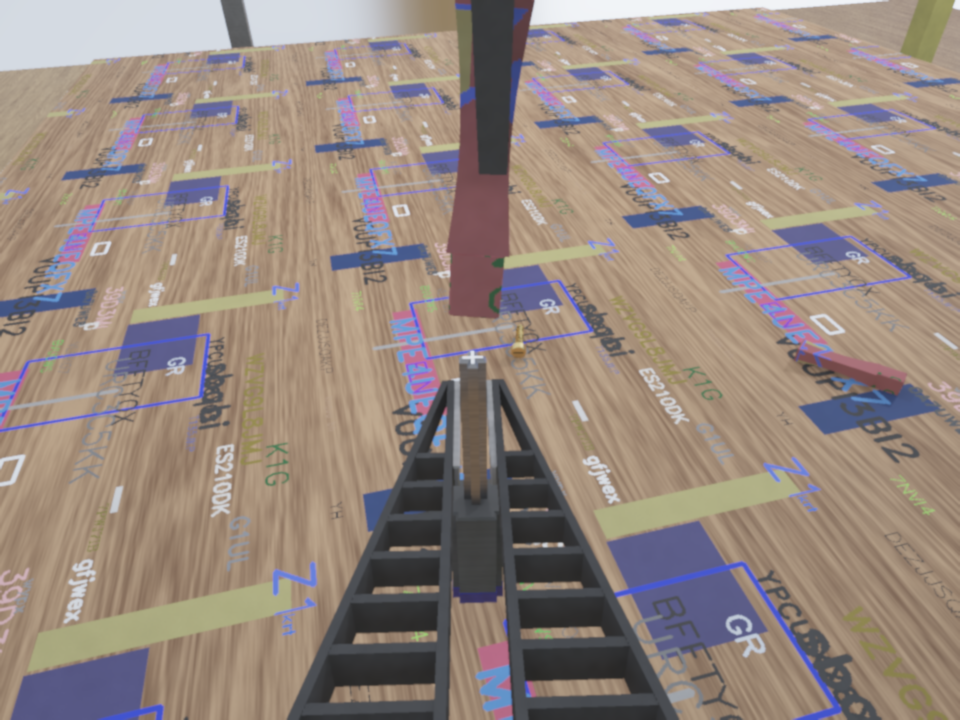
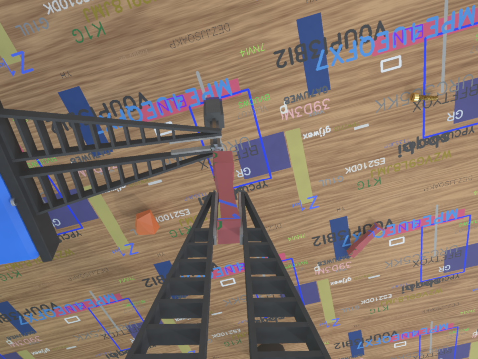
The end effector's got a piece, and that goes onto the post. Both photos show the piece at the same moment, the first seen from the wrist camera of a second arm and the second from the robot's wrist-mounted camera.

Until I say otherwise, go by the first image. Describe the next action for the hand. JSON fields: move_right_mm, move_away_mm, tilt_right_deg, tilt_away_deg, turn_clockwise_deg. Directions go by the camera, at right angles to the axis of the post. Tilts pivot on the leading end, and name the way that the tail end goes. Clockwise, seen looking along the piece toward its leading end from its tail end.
{"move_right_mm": -0.7, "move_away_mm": -3.3, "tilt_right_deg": -4, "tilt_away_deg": 0, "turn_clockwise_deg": -4}
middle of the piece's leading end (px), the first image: (474, 304)
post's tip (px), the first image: (472, 357)
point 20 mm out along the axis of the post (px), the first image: (470, 276)
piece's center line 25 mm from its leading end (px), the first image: (482, 191)
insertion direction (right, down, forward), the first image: [0.01, 0.80, 0.60]
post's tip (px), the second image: (215, 149)
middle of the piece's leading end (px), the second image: (222, 158)
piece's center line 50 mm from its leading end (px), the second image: (227, 219)
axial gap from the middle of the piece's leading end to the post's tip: 11.4 mm
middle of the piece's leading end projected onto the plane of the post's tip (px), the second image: (221, 150)
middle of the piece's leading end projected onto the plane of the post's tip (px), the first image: (475, 348)
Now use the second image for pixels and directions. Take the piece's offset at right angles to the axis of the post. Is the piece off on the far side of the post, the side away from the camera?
Yes
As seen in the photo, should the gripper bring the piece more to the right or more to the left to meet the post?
It should bring it more to the left.
